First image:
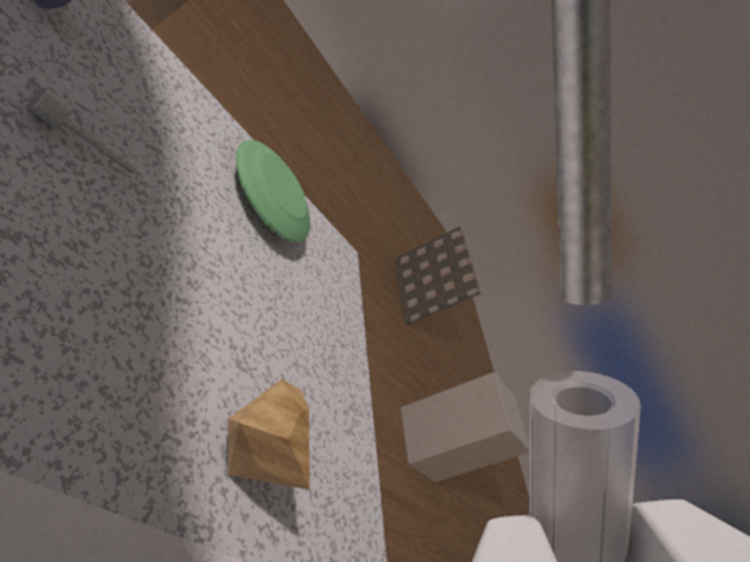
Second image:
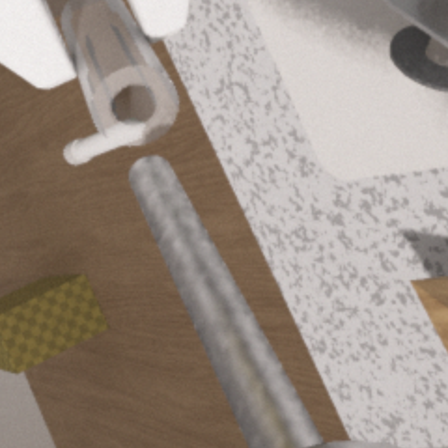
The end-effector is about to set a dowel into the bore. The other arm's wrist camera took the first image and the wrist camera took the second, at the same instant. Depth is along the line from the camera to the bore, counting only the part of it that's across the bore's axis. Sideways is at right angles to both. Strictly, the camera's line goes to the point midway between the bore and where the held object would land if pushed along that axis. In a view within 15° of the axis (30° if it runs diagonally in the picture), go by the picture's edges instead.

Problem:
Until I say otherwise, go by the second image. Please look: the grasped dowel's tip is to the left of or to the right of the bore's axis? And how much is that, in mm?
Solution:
1.3 mm left

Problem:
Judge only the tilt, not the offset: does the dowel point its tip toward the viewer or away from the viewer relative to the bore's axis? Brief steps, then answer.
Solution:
Tip at x=150, y=174
30 mm back along its center line: x=270, y=414
If it were straight, that would be at x=248, y=403
The difference has a component of 18.8 px away from the viewer
At about 12.74 px/mm, that's 18.8 / 12.74 = 1.5 mm
Its back end leans asin(1.5 / 30) = 3° that way, so its tip points toward the viewer
Answer: Toward

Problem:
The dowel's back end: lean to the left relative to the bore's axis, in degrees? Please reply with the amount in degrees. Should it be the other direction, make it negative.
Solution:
-2

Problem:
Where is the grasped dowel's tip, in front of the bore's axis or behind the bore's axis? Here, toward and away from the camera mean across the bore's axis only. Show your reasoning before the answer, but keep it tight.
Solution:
The second image: tip at x=150, y=174, bore at x=134, y=106
The first image: tip at x=585, y=296, bore at x=583, y=397
Let g be the gap along the axis, d the offset away from the second image's camera, and s the offset to the right in the second image
s ≈ -1.3 mm
In the second image it looks 6.4 mm out along the axis: 0.43 g + 0.9 d + 0.02 s = 6.4
In the first image it looks 8.6 mm out along the axis: 0.84 g + 0.49 d - 0.21 s = 8.6
Solving: g = 8.0 mm, d = 3.3 mm
Answer: Behind

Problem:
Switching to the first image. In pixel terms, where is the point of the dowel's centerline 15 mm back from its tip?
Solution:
x=582, y=115

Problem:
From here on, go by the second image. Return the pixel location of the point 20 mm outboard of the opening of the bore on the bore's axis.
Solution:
x=181, y=205

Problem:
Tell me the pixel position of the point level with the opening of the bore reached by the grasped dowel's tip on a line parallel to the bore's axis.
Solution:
x=134, y=139

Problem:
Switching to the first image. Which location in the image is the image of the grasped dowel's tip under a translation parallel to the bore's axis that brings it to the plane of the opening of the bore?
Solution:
x=582, y=375

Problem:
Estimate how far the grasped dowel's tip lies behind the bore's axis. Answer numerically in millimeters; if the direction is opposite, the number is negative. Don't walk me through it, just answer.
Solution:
3.6

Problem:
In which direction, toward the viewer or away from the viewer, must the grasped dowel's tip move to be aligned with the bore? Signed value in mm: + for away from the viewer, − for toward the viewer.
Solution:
-3.6
